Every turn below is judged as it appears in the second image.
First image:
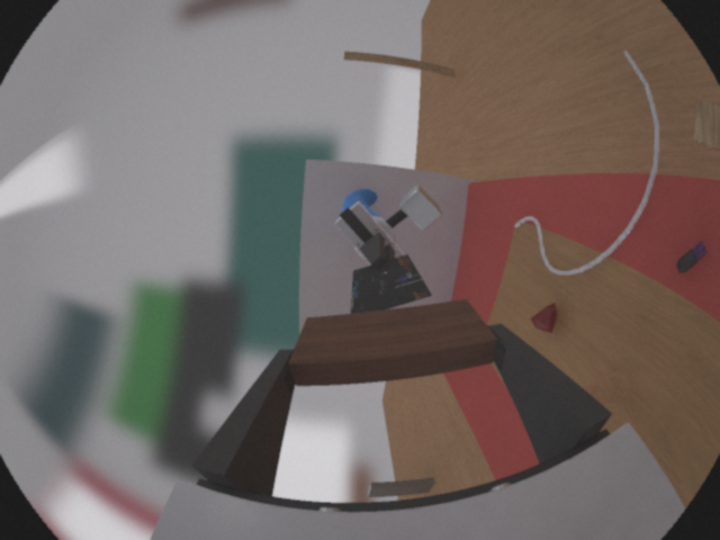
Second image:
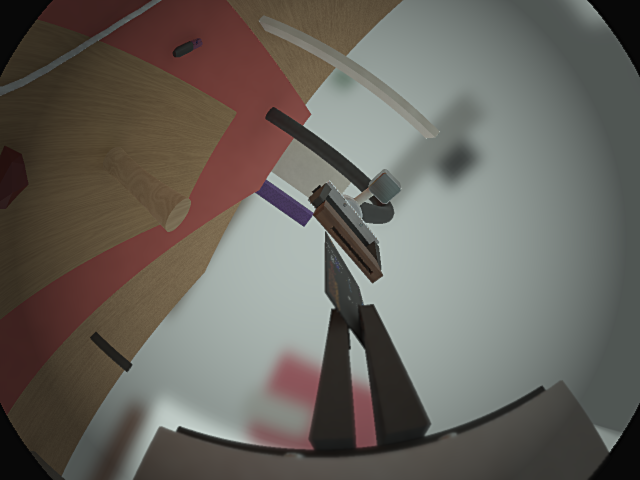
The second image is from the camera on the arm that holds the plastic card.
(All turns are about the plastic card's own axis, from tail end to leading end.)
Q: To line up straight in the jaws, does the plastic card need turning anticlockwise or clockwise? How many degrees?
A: Clockwise, 23°
